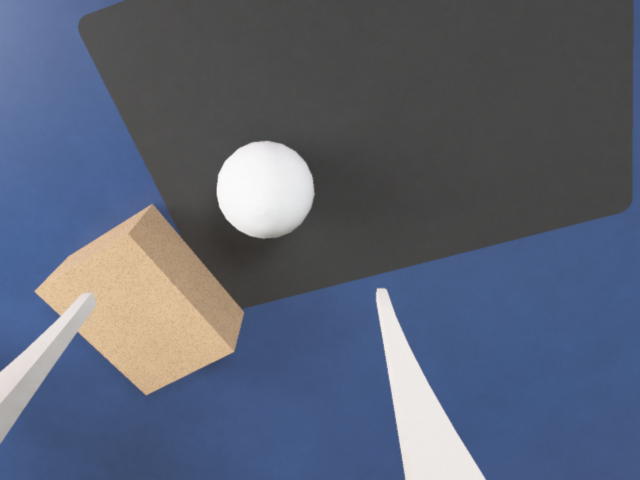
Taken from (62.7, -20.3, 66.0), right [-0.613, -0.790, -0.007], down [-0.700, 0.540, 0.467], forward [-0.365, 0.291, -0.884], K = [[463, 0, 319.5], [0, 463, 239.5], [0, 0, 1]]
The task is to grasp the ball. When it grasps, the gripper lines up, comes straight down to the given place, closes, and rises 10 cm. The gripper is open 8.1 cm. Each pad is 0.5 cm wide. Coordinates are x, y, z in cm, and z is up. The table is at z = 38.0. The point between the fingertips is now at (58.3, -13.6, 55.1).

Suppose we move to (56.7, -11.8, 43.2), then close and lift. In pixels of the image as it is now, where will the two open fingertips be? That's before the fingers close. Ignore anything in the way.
(191, 207) and (341, 204)

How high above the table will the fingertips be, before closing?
5.2 cm

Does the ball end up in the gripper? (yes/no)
no

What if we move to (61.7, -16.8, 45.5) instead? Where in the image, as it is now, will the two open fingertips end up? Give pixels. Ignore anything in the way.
(178, 77) and (370, 72)

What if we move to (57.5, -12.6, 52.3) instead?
(127, 282) and (356, 279)

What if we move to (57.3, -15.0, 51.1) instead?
(186, 232) and (410, 229)

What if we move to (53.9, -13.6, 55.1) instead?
(202, 386) and (454, 383)
